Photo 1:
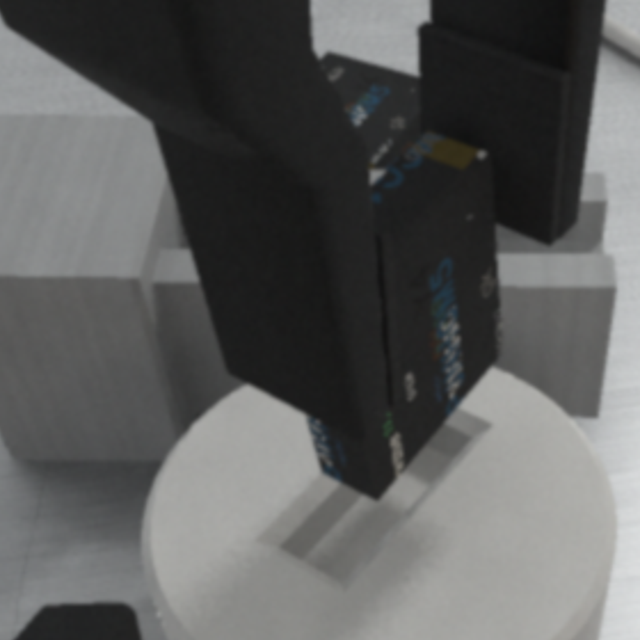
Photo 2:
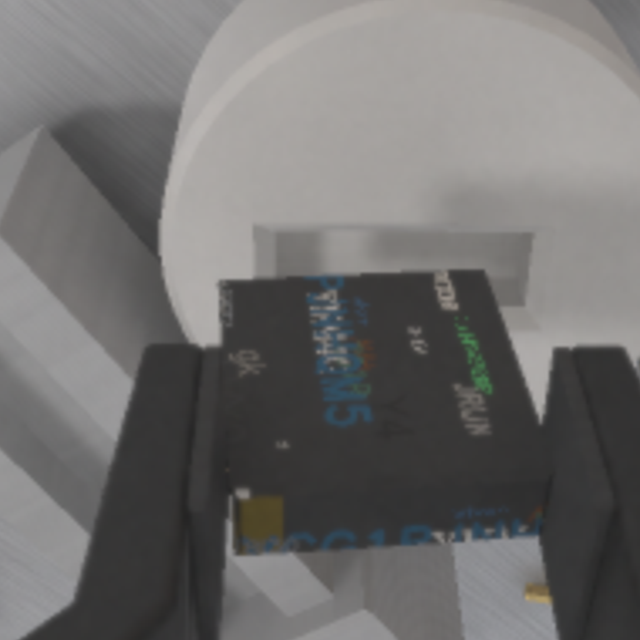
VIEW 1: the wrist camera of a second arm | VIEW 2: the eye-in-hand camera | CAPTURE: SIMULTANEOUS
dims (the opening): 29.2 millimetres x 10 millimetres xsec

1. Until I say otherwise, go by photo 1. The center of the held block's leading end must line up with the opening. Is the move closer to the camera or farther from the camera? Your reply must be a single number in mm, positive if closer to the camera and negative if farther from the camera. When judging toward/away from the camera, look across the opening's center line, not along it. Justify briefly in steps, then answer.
Photo 1: leading end at (416, 415), opening at (378, 480)
Photo 2: leading end at (350, 303), opening at (403, 278)
Let g be the gap along the axis, d the offset away from photo 1's camera, and s the offset to the right in photo 1
s ≈ 5.3 mm
In photo 1 it looks 7.8 mm out along the axis: 0.64 g + 0.76 d - 0.02 s = 7.8
In photo 2 it looks -5.8 mm across the axis (right is positive): -0.87 d - 0.5 s = -5.8
Solving: g = 8.1 mm, d = 3.6 mm
Final answer: 3.6
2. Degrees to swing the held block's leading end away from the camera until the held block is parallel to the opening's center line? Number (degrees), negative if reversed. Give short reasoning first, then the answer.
If it were straight, the held block would be seen about 43° from end-on
It's seen about 41° from end-on
Its back end leans 43 - 41 = 2° closer to the camera, so its leading end points farther from the camera
Final answer: -2
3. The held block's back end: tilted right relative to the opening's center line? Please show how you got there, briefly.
Leading end at (416, 415)
30 mm back along its center line: (385, 228)
If it were straight, that would be at (407, 217)
The difference has a component of 22.7 px left
At about 9.59 px/mm, that's 22.7 / 9.59 = 2.4 mm
Its back end leans asin(2.4 / 30) = 5° that way, so its leading end points right
Final answer: no
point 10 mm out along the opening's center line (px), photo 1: (374, 428)
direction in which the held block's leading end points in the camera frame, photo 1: [0.06, 0.55, 0.83]
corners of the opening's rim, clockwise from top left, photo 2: (271, 239), (536, 242), (527, 316), (273, 315)
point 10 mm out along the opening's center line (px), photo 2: (409, 328)
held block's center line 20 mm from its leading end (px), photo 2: (376, 426)
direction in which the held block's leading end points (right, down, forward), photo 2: [-0.09, -0.65, 0.75]
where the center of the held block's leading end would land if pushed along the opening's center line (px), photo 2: (348, 264)
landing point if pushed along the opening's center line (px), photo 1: (417, 456)
